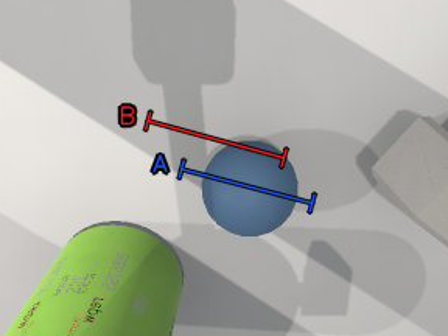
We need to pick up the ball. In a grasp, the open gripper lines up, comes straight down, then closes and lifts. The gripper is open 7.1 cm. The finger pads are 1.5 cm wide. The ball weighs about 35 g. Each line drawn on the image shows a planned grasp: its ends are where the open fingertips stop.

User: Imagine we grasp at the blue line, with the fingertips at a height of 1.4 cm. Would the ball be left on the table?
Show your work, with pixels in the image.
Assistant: Open fingertips: (181, 169) and (312, 203)
Way in: clear.
The fingers overlap it by 3.4 cm from their tips.
Width at the pads: 4.7 cm
Once gripped, the pads press on it head-on.
Weight: about 35 g
Center of mass: (250, 188), 0.3 cm horizontally from the middle of where it's gripped
The pads can hold that.
Answer: No
